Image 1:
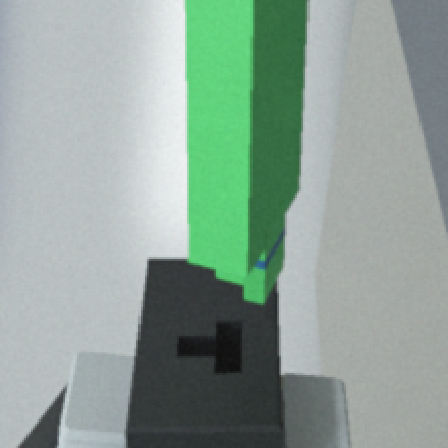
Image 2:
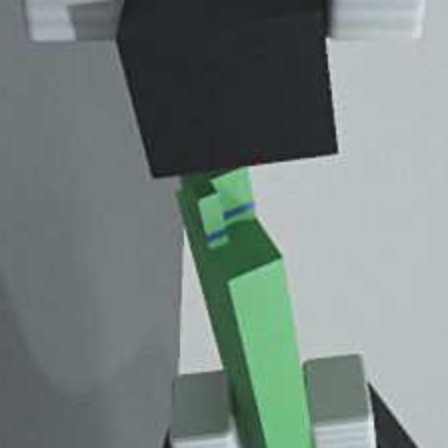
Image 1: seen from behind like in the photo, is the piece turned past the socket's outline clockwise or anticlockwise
clockwise

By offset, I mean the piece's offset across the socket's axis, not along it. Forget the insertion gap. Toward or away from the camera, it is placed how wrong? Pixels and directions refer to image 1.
Too far away from the camera

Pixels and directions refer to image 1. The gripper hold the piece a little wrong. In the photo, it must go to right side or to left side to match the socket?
Left side

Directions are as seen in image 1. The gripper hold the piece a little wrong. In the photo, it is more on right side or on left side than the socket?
Right side

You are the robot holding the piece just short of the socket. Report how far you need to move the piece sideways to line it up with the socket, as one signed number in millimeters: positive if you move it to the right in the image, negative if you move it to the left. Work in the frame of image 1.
-4.7 mm

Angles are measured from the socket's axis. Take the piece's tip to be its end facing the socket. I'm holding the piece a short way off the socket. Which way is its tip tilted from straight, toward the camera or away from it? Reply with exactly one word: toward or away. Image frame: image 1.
toward
